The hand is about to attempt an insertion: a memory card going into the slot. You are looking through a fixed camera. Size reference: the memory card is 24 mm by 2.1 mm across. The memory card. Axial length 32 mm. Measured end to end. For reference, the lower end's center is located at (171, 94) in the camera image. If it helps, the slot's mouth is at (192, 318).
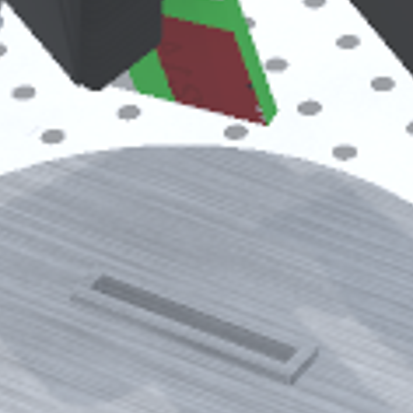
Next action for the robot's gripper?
Tilt the memory card's back end 11 degrees right and 7 degrees farther from the camera, pivoting on its lower end. Then guide it straight in.
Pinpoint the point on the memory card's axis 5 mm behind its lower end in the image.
(157, 59)
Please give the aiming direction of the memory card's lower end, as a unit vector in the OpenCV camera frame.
[0.21, 0.71, 0.67]
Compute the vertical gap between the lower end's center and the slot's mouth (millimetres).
29.3
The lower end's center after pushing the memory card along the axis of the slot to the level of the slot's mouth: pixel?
(191, 319)
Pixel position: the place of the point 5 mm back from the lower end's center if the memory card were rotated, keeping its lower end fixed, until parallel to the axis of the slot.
(167, 53)
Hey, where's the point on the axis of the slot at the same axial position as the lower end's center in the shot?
(172, 93)
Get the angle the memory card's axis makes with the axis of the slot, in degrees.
13
